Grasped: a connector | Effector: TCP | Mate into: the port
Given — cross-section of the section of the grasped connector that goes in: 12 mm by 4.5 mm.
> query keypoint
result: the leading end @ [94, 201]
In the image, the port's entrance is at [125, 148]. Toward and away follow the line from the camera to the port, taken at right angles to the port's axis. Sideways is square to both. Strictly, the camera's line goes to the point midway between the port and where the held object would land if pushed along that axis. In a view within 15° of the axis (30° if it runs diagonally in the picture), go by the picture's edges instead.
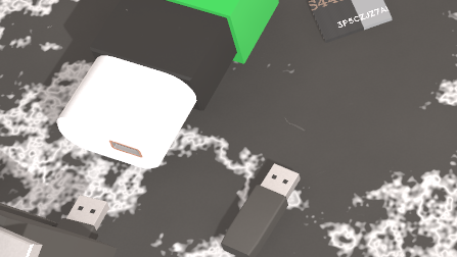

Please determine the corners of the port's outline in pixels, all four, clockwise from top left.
[111, 141], [137, 150], [140, 156], [114, 147]
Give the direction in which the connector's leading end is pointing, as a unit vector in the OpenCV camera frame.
[0.29, -0.72, 0.63]
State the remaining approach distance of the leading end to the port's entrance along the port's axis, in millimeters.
25.0 mm
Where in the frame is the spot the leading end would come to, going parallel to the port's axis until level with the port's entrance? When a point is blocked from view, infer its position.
[126, 149]
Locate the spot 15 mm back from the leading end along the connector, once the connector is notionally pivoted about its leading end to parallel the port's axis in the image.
[75, 233]
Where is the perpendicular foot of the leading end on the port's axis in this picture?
[94, 200]
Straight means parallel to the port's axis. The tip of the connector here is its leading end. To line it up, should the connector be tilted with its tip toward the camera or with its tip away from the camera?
Tilt it 6° with its tip toward the camera.
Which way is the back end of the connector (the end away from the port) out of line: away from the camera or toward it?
Toward it
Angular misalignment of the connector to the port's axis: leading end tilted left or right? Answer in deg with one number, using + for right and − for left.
-1
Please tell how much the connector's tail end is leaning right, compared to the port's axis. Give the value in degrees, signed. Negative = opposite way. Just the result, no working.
1
